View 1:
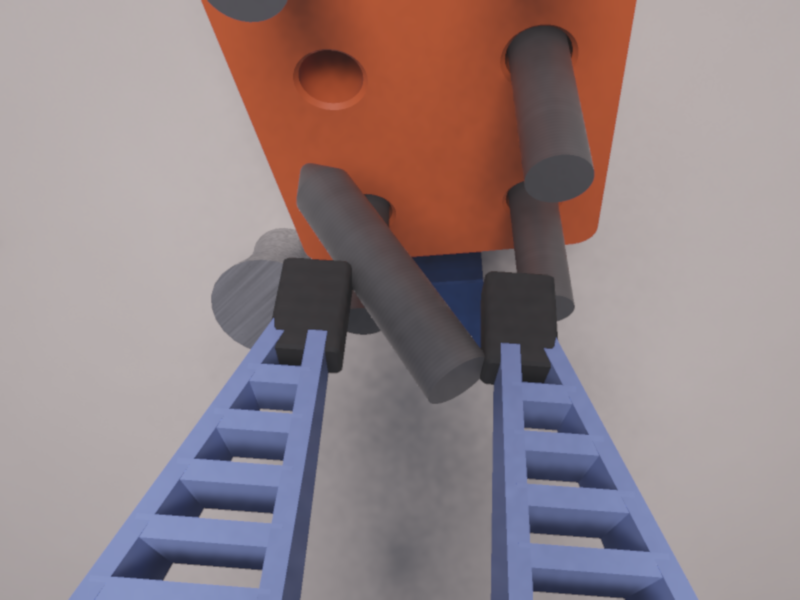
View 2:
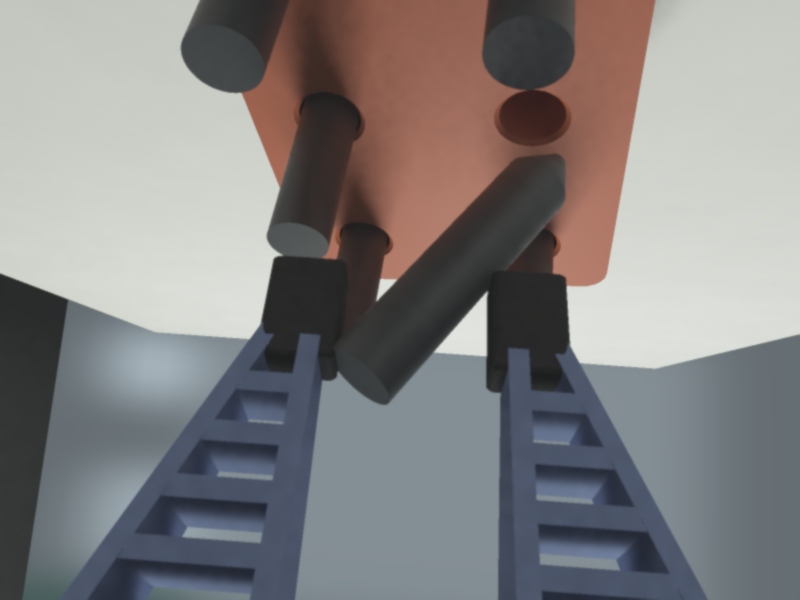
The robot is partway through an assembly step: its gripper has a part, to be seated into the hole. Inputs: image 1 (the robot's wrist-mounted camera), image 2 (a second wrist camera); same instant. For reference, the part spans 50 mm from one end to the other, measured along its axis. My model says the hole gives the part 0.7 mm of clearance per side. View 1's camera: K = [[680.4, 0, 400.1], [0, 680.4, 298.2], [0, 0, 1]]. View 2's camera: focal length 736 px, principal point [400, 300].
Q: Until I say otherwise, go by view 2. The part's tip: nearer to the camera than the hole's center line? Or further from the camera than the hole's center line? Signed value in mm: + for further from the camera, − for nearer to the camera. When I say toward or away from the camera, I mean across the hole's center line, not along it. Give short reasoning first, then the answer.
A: View 2: tip at [557, 161], hole at [532, 119]
View 1: tip at [307, 169], hole at [330, 80]
Let g be the gap along the axis, d the offset away from view 2's camera, and s the offset to the right in view 2
s ≈ 4.7 mm
In view 2 it looks 6.6 mm out along the axis: 0.69 g + 0.72 d - 0.02 s = 6.6
In view 1 it looks 15.8 mm out along the axis: 0.63 g - 0.74 d + 0.22 s = 15.8
Solving: g = 16.2 mm, d = -6.2 mm
Final answer: -6.2
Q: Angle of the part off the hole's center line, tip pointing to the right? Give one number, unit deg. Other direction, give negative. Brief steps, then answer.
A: Tip at [557, 161]
30 mm back along its center line: [447, 280]
If it were straight, that would be at [553, 317]
The difference has a component of 107.6 px to the left
At about 6.99 px/mm, that's 107.6 / 6.99 = 15.4 mm
Its back end leans asin(15.4 / 30) = 31° that way, so its tip points to the right
Final answer: 31
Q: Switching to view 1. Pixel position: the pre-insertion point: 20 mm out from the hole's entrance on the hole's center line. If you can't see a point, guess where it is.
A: [323, 158]
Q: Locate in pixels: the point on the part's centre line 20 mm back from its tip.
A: [360, 243]
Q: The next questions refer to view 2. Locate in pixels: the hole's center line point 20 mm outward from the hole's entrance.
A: [527, 203]
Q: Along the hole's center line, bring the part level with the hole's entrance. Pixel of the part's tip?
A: [559, 92]
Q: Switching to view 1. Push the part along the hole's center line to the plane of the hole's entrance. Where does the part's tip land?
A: [314, 108]
